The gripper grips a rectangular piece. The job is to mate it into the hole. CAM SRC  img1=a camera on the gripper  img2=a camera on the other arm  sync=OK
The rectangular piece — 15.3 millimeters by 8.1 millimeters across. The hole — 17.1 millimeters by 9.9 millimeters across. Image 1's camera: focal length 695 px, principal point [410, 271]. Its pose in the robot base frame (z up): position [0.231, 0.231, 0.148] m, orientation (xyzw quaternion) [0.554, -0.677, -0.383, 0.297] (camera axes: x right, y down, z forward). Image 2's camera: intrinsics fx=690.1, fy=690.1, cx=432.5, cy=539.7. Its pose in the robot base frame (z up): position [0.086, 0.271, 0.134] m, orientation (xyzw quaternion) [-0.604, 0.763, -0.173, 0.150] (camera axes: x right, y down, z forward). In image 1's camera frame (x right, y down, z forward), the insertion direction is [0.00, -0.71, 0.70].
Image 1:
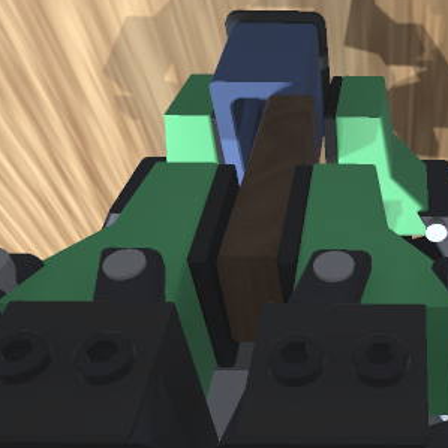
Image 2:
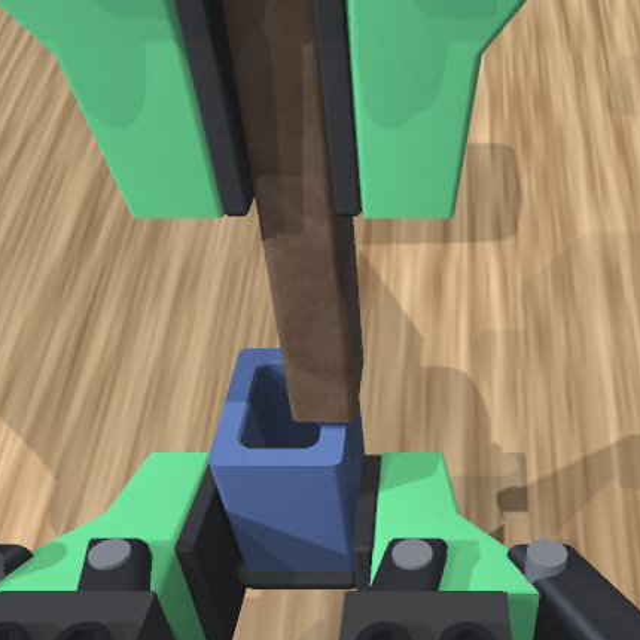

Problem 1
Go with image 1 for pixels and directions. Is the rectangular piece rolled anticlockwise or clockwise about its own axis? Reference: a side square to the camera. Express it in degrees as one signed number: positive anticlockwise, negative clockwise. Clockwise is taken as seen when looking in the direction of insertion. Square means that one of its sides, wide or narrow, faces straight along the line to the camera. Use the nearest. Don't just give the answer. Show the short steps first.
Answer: Across its tip, its midline runs from [272, 134] to [317, 134]
Square to the camera, that would run from [272, 128] to [317, 140]
So it's rolled about 17° anticlockwise
=> 17
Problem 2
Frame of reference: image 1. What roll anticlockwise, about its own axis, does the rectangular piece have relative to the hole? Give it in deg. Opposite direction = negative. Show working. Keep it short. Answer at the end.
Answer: Across its tip, its midline runs from [272, 134] to [317, 134]
Matched to the hole, that would run from [272, 134] to [317, 134]
So it's rolled about 0°
=> 0
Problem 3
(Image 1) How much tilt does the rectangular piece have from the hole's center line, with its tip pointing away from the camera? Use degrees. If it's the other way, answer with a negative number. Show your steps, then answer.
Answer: Tip at [294, 134]
30 mm back along its center line: [270, 236]
If it were straight, that would be at [271, 250]
The difference has a component of 12.6 px nearer to the camera
At about 4.87 px/mm, that's 12.6 / 4.87 = 2.6 mm
Its back end leans asin(2.6 / 30) = 5° that way, so its tip points further from the camera
=> 5
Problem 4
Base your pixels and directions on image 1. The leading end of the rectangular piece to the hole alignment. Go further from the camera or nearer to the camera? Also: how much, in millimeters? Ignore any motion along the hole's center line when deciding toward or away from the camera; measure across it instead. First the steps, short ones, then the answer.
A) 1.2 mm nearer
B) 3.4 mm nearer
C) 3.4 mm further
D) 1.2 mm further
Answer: Image 1: tip at [294, 134], hole at [265, 140]
Image 2: tip at [329, 387], hole at [286, 401]
Let g be the gap along the axis, d the offset away from image 1's camera, and s the offset to the right in image 1
s ≈ 4.7 mm
In image 1 it looks -2.4 mm out along the axis: 0.59 g + 0.81 d - 0.02 s = -2.4
In image 2 it looks 0.9 mm out along the axis: 0.78 g - 0.53 d - 0.33 s = 0.9
Solving: g = 0.8 mm, d = -3.4 mm
=> C
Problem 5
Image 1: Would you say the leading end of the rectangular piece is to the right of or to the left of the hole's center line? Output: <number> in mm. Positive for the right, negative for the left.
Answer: 4.7
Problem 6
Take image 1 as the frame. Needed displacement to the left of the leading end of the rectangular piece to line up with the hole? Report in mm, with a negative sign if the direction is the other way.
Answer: 4.7
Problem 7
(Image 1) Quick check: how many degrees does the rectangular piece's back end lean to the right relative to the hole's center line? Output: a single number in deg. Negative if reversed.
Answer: -1
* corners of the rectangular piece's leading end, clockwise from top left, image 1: [266, 94], [314, 94], [320, 171], [276, 170]
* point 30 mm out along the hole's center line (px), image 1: [236, 255]
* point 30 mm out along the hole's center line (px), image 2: [235, 160]
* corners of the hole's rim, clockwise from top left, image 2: [259, 361], [330, 361], [317, 446], [237, 446]
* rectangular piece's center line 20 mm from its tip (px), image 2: [311, 233]
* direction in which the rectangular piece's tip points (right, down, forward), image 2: [-0.01, 0.69, 0.72]
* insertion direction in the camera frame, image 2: [0.00, 0.63, 0.78]
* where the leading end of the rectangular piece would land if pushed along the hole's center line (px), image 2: [330, 392]
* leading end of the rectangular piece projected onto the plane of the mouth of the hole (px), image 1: [295, 131]
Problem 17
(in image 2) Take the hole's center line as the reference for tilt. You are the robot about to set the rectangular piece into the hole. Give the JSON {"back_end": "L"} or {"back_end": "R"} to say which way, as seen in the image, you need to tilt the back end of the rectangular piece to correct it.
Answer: {"back_end": "L"}
